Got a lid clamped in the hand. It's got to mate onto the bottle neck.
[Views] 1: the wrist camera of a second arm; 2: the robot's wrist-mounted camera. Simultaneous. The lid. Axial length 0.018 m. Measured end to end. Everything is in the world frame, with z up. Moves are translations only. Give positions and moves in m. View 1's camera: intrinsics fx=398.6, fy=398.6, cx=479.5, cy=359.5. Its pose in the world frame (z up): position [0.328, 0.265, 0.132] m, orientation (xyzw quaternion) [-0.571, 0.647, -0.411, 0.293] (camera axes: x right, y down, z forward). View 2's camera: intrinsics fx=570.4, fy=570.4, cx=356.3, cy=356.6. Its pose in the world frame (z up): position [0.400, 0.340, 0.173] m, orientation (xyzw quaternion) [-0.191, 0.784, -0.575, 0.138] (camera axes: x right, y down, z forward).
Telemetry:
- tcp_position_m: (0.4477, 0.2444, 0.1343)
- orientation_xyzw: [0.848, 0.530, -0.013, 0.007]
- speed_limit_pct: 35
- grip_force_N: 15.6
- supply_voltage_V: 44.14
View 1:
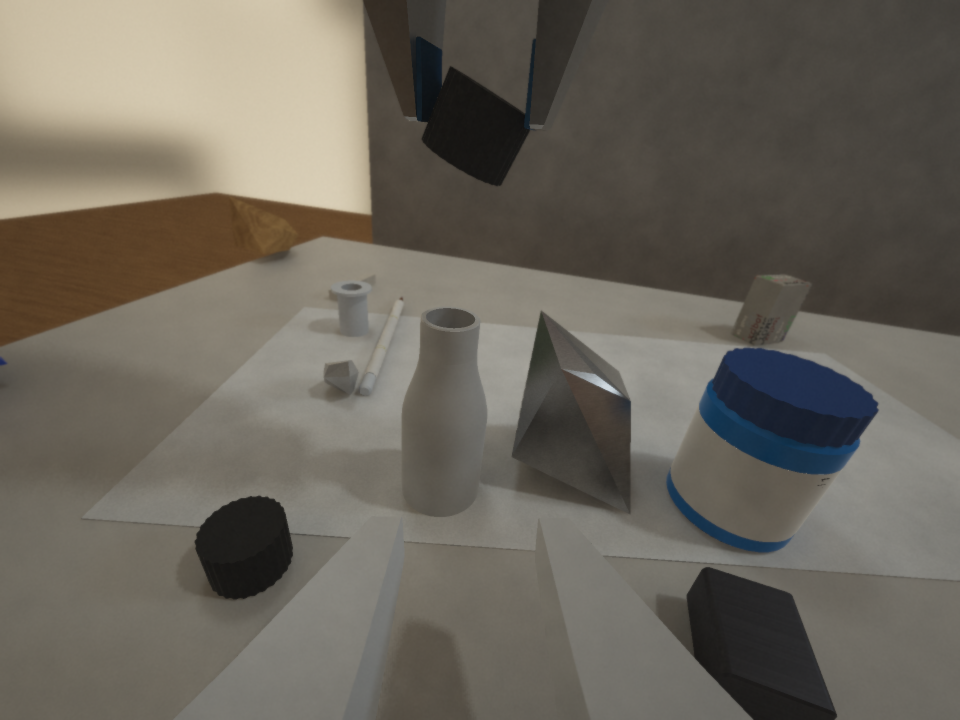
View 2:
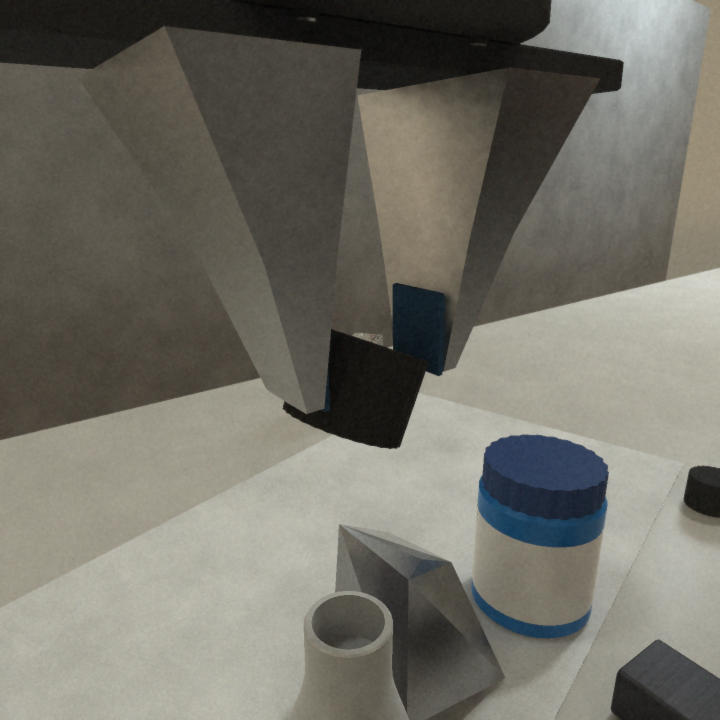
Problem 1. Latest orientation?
[0.848, 0.530, -0.013, 0.007]

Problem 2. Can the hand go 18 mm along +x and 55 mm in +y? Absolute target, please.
(0.4657, 0.2994, 0.1343)

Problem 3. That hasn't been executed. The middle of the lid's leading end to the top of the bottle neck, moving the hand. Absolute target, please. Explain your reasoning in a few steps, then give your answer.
Now at (0.4477, 0.2444, 0.1343)
Move by (-0.0020, 0.0010, -0.0468)
x: 0.4477 - 0.0020 = 0.4457
y: 0.2444 + 0.0010 = 0.2454
z: 0.1343 - 0.0468 = 0.0875
Final answer: (0.4457, 0.2454, 0.0875)
